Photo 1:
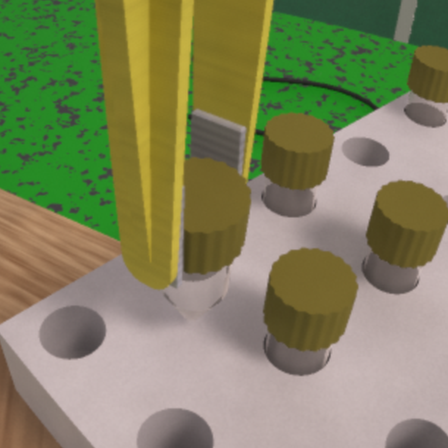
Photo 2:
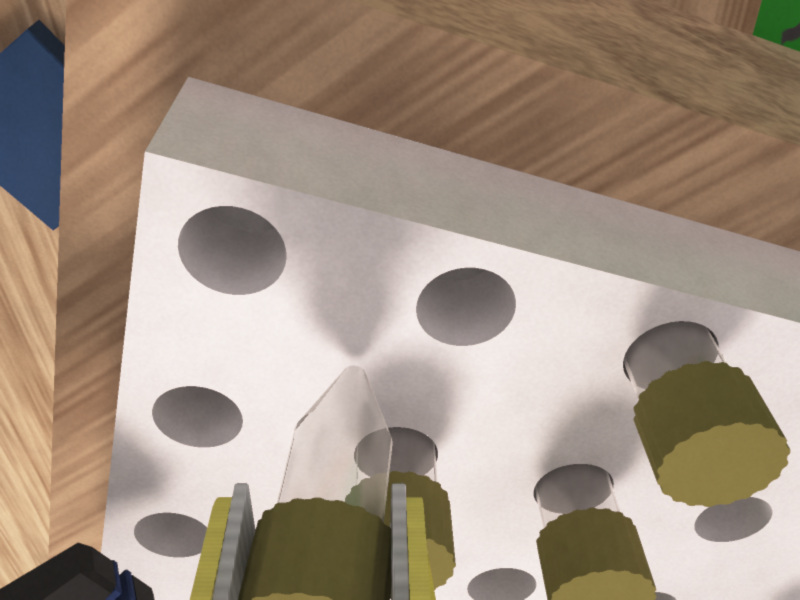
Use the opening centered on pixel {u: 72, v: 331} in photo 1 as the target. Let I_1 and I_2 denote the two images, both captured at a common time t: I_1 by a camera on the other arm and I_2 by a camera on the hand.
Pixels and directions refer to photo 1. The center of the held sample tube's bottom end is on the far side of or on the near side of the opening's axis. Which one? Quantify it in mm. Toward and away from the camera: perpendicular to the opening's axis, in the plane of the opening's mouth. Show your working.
Photo 1: leading end at [191, 314], opening at [72, 331]
Photo 2: leading end at [354, 373], opening at [232, 252]
Let g be the gap along the axis, d the offset away from photo 1's camera, and s the offset to the right in photo 1
s ≈ 31.0 mm
In photo 1 it looks -1.1 mm out along the axis: 0.62 g + 0.78 d - 0.11 s = -1.1
In photo 2 it looks 14.9 mm out along the axis: 0.58 g - 0.69 d + 0.42 s = 14.9
Solving: g = 3.5 mm, d = 0.2 mm
Answer: far side, 0.2 mm

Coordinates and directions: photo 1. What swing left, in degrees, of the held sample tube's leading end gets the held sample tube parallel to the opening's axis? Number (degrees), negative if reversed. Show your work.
Leading end at [191, 314]
30 mm back along its center line: [196, 242]
If it were straight, that would be at [195, 229]
The difference has a component of 0.4 px left
At about 4.5 px/mm, that's 0.4 / 4.5 = 0.1 mm
Its rear end leans asin(0.1 / 30) = 0° that way
Answer: 0

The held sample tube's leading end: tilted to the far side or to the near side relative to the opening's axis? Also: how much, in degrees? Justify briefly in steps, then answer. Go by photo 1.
If it were straight, the held sample tube would be seen about 39° from end-on
It's seen about 32° from end-on
Its rear end leans 39 - 32 = 7° to the near side, so its leading end points to the far side
Answer: far side, 7°
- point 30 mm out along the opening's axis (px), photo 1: [58, 250]
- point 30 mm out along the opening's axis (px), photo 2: [195, 380]
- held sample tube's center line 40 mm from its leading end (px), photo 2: [317, 585]
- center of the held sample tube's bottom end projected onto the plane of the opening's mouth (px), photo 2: [355, 360]
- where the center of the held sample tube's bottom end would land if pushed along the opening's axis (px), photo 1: [191, 322]
